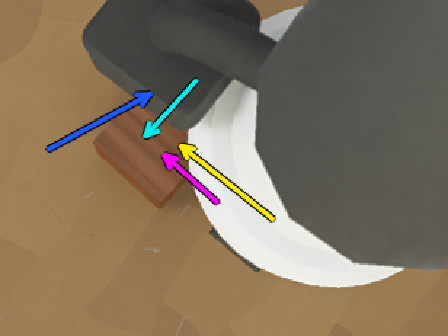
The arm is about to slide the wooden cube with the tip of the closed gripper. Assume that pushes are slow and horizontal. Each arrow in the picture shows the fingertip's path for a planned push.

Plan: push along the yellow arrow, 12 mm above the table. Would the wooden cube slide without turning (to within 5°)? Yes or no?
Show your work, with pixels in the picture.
The push goes from (272, 218) to (181, 146).
In the picture, it goes mostly left.
The center of mass is at (157, 145).
The push's line passes above the center of mass.
Pushing left, above the center of mass, turns it counterclockwise.
Answer: No
